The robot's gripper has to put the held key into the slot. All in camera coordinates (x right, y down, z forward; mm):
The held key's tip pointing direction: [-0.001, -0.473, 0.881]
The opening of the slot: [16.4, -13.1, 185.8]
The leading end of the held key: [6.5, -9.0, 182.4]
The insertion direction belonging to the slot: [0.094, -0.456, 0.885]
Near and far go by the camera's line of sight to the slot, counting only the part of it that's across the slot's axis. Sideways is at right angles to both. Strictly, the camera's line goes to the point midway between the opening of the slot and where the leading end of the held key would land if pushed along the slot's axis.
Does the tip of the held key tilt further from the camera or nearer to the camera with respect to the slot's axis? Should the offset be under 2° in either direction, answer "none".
none
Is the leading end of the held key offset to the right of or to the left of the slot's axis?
Left
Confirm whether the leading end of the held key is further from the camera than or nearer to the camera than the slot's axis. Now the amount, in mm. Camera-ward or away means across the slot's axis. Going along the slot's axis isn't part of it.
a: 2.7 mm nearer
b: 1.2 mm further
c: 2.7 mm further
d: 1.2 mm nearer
c
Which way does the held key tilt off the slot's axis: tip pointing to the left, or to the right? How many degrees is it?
Left, 6°
